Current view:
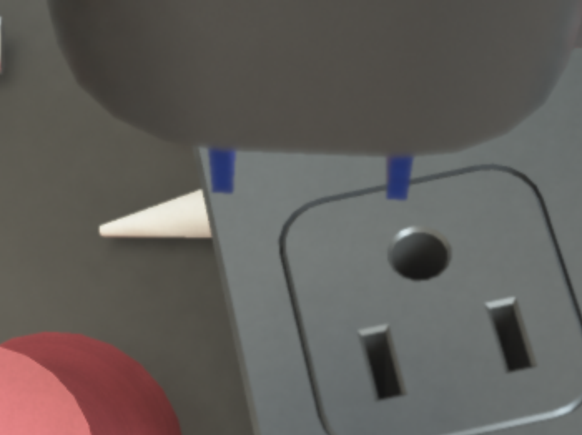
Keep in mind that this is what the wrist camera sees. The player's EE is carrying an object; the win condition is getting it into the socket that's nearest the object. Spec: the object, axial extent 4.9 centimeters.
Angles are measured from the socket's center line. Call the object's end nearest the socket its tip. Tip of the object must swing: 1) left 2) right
2
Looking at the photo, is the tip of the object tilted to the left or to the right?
To the left.
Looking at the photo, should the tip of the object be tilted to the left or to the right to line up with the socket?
To the right.
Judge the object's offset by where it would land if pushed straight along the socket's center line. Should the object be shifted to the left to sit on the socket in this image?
No
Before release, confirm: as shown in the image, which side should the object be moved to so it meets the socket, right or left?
Right
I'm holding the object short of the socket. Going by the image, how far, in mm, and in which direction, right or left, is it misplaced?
10 mm, left
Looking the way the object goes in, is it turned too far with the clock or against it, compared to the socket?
With it
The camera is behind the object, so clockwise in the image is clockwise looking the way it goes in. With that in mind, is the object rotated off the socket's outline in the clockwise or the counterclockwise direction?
It's rotated off in the clockwise direction.
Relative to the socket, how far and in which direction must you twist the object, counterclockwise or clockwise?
Twist it 13° counterclockwise.
